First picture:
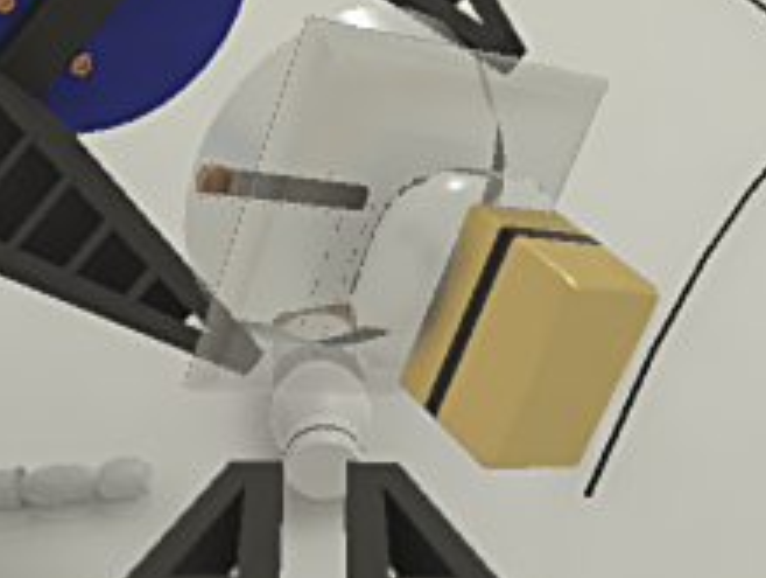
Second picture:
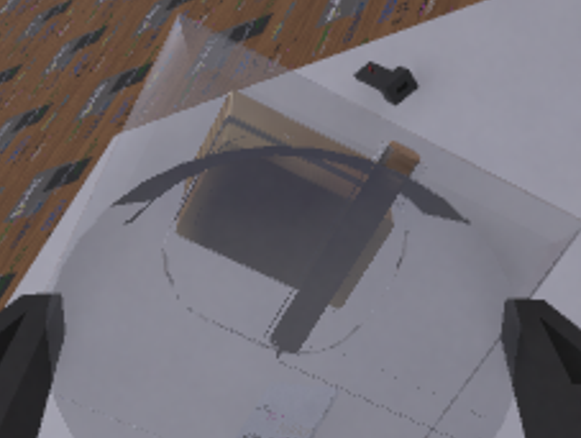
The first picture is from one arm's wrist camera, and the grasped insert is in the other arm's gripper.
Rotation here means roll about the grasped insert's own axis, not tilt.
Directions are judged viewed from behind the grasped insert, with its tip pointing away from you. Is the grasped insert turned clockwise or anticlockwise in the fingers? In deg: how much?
27° clockwise
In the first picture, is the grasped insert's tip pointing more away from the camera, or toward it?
Toward
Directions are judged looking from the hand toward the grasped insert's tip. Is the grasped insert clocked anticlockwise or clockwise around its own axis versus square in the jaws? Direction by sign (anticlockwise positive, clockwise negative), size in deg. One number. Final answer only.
-27
